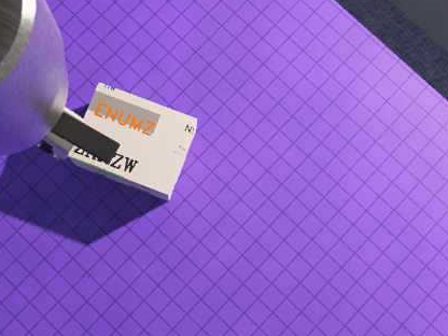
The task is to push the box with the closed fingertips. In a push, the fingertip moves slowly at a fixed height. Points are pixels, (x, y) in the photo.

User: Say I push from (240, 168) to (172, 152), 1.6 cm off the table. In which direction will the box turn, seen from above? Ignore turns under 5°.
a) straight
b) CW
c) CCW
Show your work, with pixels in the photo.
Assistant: In the photo, it goes mostly left.
The center of mass is at (134, 143).
The push's line passes through the center of mass.
Pushing left, through the center of mass, slides it with almost no turn.
Answer: a
